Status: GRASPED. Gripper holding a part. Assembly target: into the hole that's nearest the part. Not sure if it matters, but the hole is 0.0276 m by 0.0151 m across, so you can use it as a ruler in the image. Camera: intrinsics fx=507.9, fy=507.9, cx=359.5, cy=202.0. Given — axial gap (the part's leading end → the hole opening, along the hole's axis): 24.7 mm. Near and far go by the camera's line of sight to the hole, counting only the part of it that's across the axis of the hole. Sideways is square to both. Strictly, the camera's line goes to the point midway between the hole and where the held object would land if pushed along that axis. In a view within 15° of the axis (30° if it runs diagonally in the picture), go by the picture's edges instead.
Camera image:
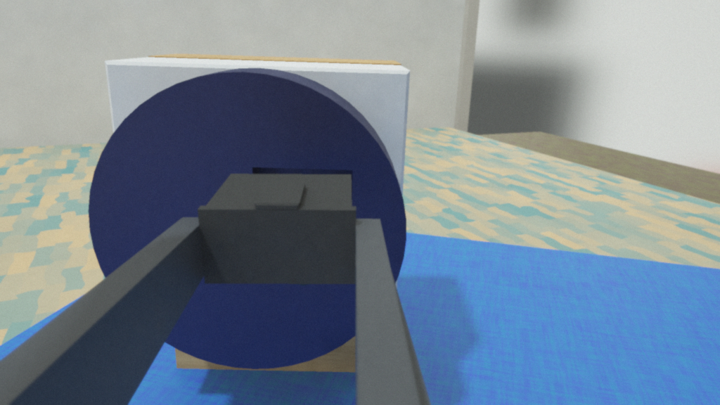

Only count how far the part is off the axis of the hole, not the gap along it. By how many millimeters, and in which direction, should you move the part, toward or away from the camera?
5.0 mm away from the camera

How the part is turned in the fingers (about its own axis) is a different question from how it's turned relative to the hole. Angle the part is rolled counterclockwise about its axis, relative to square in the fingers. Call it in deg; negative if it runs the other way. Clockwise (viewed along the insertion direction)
0

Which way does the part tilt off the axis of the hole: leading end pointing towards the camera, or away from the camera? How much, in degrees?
towards, 1 degree

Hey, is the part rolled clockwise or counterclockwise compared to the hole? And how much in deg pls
counterclockwise, 1 degree

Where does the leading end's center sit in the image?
[292, 204]

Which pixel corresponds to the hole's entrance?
[302, 194]

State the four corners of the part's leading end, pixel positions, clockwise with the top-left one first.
[231, 173], [351, 174], [350, 233], [235, 232]

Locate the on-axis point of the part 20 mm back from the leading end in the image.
[281, 238]

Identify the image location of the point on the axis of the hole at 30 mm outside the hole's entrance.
[289, 233]

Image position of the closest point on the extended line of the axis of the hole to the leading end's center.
[292, 225]

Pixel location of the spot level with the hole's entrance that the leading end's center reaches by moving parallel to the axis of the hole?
[302, 176]
